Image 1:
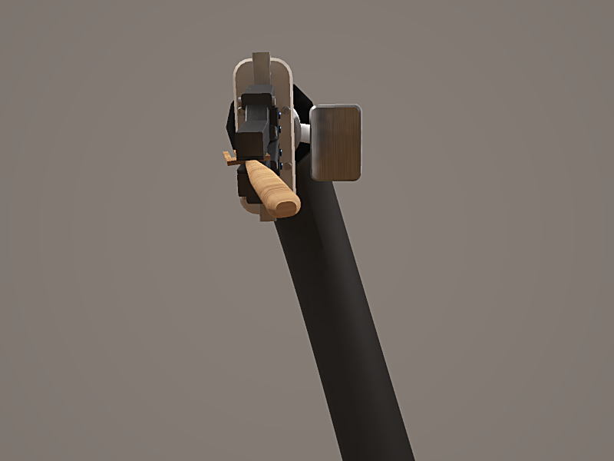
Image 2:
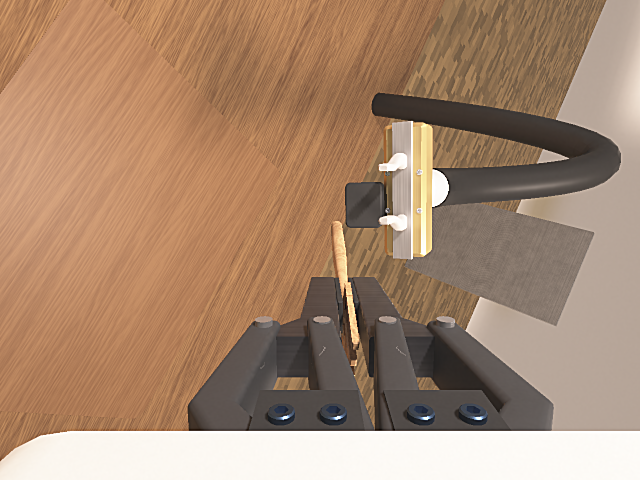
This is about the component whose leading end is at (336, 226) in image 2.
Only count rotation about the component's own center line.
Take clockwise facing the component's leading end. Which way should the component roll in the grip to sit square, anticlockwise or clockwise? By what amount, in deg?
5.2° clockwise
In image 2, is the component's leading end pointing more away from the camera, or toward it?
away
